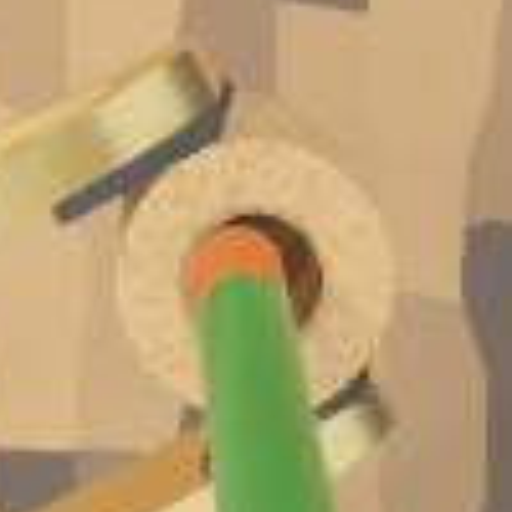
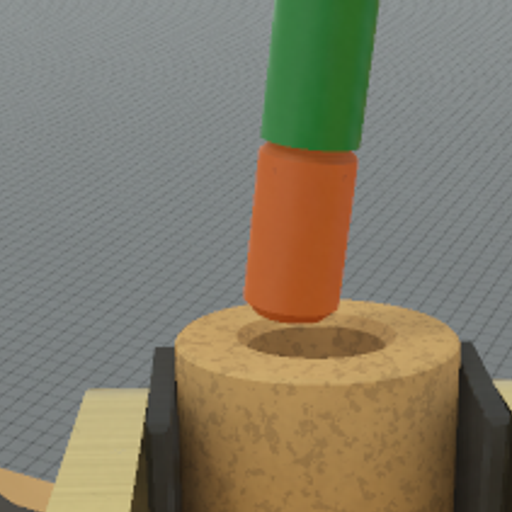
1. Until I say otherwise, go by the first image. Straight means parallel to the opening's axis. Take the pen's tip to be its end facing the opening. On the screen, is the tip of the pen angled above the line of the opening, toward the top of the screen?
Yes
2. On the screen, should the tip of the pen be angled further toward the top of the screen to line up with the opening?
No
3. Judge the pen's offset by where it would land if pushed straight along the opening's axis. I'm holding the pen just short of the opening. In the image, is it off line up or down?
up
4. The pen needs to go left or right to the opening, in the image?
Right
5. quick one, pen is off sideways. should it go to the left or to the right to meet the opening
to the right
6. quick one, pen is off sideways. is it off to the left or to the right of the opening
to the left
